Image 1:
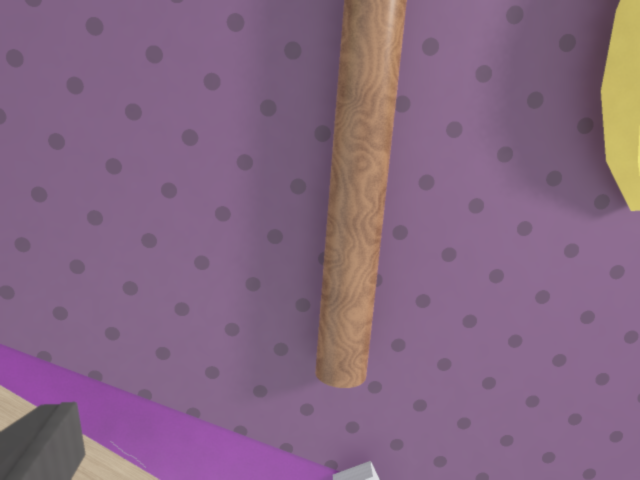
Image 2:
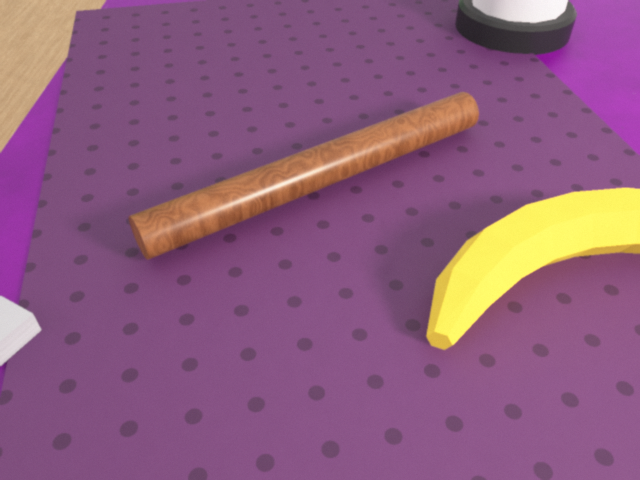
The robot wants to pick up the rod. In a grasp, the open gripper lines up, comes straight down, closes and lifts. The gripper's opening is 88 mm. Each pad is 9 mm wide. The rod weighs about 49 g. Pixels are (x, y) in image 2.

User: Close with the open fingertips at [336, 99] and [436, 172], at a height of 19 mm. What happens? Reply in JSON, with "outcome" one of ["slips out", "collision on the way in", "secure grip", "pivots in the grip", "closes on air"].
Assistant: {"outcome": "slips out"}
